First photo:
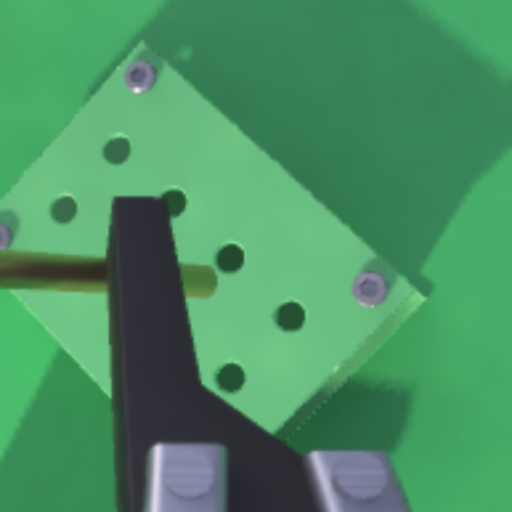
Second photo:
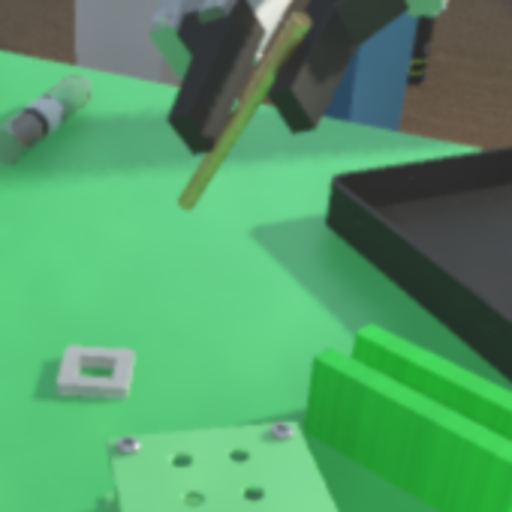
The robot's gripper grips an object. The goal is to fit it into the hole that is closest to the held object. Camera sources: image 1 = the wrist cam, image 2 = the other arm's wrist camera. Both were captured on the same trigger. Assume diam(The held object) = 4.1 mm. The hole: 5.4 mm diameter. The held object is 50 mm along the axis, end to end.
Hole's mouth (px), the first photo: (289, 315)
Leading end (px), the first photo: (206, 281)
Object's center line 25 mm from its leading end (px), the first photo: (47, 271)
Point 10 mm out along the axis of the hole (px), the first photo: (278, 310)
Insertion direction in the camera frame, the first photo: [0.37, 0.10, 0.92]
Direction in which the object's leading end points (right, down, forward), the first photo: [0.76, 0.04, 0.65]
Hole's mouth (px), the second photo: (181, 460)
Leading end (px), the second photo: (184, 204)
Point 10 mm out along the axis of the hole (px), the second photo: (182, 430)
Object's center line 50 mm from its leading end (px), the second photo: (301, 19)
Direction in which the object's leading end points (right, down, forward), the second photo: [-0.42, 0.56, 0.72]
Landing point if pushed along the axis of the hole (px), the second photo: (173, 451)
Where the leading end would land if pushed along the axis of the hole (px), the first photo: (309, 325)
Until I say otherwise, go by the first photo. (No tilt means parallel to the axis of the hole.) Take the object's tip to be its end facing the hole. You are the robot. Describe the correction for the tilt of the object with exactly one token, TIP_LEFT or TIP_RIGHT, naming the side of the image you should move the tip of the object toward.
TIP_LEFT
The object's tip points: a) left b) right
b
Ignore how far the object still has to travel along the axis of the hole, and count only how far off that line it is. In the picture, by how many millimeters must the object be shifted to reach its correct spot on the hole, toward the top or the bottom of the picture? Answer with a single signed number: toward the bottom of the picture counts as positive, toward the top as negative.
-1.9 mm
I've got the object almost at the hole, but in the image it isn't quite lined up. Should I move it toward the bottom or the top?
top
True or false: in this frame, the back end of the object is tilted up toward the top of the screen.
False
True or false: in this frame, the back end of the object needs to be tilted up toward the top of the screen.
True
